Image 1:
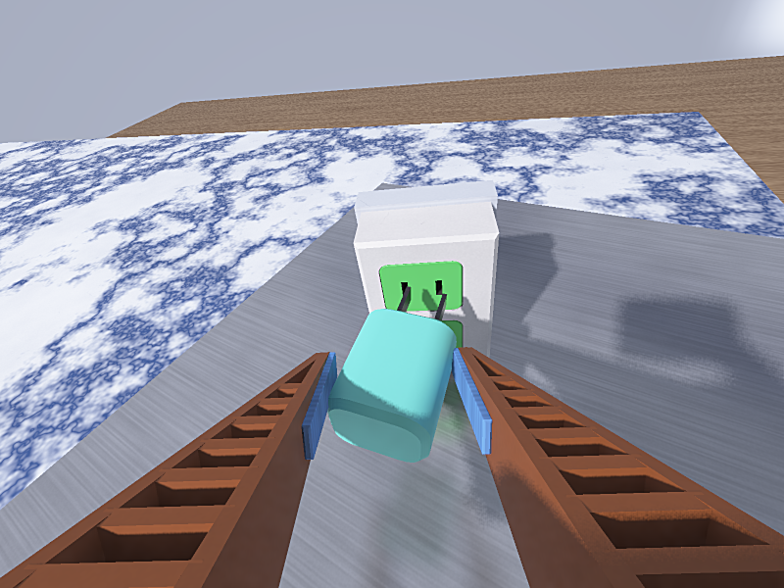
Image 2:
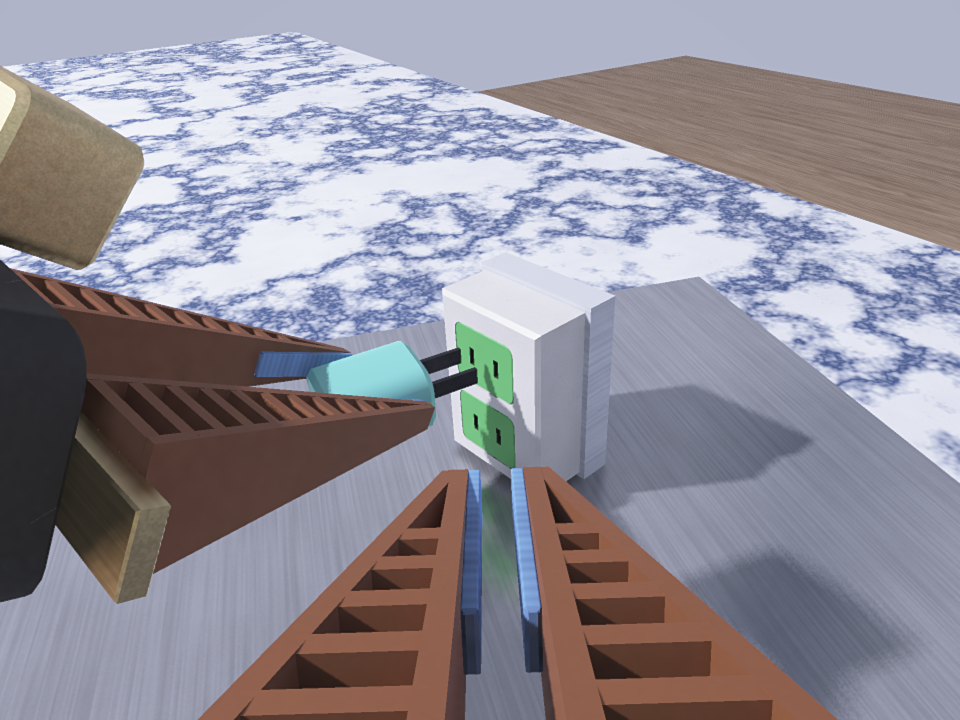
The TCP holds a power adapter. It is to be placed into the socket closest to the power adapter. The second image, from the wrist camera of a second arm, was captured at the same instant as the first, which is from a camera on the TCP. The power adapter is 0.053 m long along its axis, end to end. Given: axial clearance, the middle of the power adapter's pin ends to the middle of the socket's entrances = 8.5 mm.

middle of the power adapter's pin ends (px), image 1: (426, 295)
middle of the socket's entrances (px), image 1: (421, 288)
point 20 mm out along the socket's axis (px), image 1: (421, 327)
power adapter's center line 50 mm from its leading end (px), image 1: (378, 426)
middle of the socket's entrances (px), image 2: (483, 362)
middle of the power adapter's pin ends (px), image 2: (468, 364)
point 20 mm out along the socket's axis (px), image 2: (440, 385)
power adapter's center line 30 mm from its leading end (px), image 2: (387, 392)
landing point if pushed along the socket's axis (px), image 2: (487, 355)
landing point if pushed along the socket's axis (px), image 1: (426, 280)

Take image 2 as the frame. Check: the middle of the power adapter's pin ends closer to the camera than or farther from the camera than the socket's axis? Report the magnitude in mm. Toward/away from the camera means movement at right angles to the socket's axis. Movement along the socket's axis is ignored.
closer, 4.1 mm

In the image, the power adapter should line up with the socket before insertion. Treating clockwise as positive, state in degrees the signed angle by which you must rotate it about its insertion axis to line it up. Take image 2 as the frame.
-5°

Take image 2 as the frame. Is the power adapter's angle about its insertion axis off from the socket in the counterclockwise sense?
No.

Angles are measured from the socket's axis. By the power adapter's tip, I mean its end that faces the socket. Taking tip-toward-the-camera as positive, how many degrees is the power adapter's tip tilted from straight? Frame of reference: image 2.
13 degrees

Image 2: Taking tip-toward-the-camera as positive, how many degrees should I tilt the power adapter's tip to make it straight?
-13 degrees

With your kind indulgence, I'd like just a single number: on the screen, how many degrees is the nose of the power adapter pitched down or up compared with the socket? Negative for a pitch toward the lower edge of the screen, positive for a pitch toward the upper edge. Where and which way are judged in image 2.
-8°

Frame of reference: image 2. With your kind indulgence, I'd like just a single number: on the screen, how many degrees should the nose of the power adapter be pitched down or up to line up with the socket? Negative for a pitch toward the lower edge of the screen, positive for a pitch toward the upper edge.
+8°
